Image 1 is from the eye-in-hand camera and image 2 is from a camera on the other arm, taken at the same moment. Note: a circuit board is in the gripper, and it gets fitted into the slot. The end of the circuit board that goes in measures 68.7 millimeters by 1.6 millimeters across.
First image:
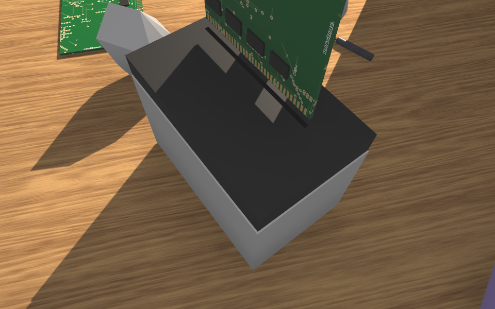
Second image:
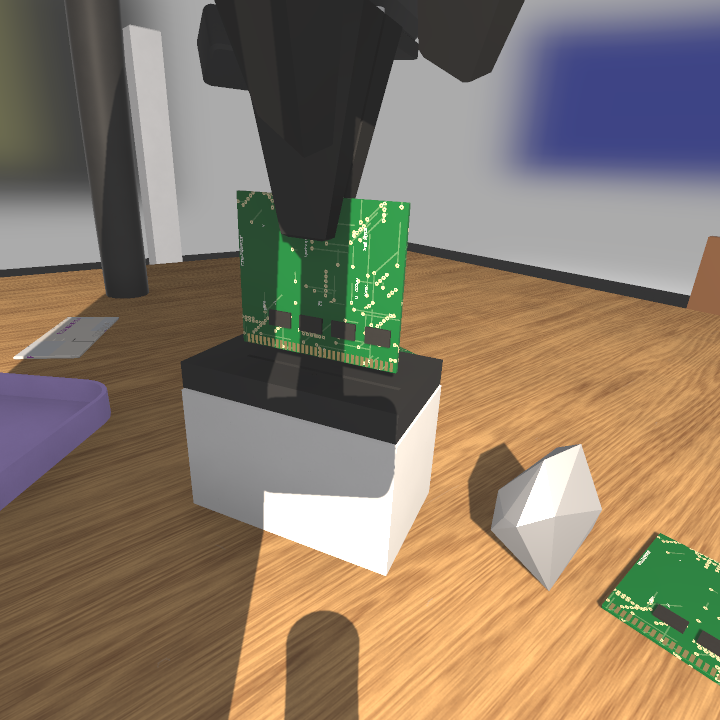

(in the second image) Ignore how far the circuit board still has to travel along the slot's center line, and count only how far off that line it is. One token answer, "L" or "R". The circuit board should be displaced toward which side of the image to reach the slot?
R
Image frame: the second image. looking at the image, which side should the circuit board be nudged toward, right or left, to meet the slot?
right
